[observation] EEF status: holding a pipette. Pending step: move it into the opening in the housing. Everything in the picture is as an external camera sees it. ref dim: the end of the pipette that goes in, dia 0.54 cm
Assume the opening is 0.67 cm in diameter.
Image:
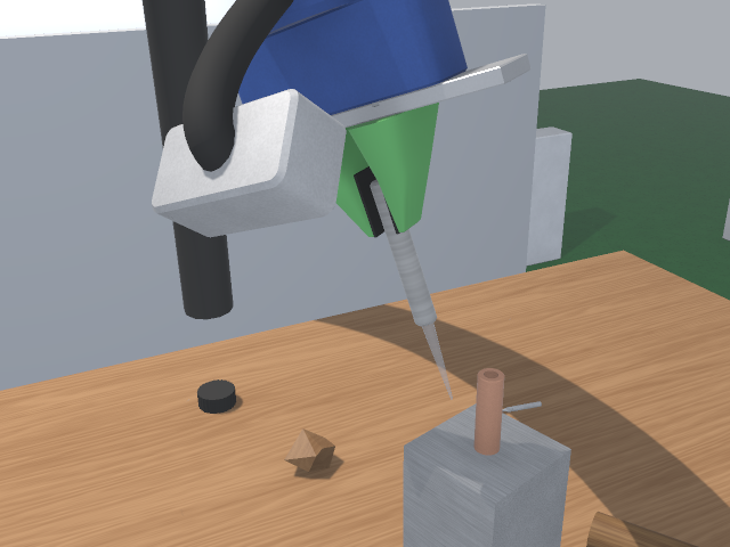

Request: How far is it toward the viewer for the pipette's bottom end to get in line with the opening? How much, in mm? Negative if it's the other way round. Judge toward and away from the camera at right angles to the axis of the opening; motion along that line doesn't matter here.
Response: -22.7
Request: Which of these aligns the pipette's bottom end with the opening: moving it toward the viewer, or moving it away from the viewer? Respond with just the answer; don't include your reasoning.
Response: Away
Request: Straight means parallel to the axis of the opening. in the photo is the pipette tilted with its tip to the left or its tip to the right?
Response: right
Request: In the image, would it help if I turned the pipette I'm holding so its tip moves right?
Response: No
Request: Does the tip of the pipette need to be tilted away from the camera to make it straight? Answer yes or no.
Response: yes
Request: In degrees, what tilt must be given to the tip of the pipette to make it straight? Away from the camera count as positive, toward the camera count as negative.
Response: +5°
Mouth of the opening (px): [491, 374]
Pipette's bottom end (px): [451, 399]
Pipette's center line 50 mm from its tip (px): [417, 293]
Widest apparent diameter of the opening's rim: 15 px
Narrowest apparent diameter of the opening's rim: 8 px
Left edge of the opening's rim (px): [483, 374]
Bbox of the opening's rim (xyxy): [483, 370, 498, 378]
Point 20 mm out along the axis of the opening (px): [493, 335]
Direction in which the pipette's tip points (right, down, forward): [0.31, 0.91, 0.26]
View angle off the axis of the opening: 59 deg
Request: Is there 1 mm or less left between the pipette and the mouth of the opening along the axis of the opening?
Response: Yes
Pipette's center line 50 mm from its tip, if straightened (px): [455, 293]
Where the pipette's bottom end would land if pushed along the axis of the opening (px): [451, 399]
